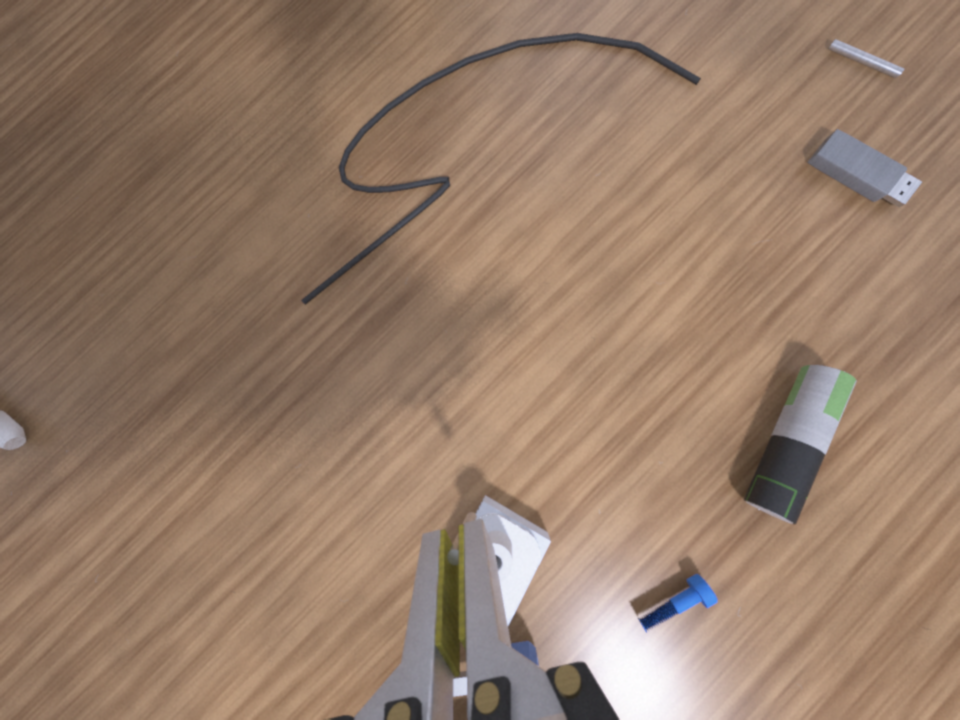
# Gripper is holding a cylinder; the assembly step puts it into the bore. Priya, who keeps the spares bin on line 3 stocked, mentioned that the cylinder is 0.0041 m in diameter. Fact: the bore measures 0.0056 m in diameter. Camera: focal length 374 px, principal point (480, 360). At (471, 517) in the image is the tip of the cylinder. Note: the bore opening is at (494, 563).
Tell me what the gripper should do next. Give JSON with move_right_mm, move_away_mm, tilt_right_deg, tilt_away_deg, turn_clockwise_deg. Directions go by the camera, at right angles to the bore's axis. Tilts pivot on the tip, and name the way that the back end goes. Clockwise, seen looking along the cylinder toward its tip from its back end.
{"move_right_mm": 12.0, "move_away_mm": 14.6, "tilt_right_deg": 1, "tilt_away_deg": -3, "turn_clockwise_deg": 0}
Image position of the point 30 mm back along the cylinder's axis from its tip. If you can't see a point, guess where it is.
(457, 549)
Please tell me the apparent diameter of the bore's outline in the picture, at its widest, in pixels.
16 px
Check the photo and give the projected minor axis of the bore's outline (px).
15 px
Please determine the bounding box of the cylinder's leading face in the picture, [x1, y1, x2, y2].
[466, 512, 477, 523]
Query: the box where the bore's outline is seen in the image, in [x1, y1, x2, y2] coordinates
[486, 555, 501, 571]
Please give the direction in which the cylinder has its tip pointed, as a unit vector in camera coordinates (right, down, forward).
[0.11, 0.11, 0.99]
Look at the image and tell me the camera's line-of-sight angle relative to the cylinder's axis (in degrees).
18.3°
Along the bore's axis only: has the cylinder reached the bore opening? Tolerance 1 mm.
no
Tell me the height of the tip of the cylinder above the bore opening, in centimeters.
0.49 cm
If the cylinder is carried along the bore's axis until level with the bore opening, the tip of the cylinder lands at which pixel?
(473, 514)
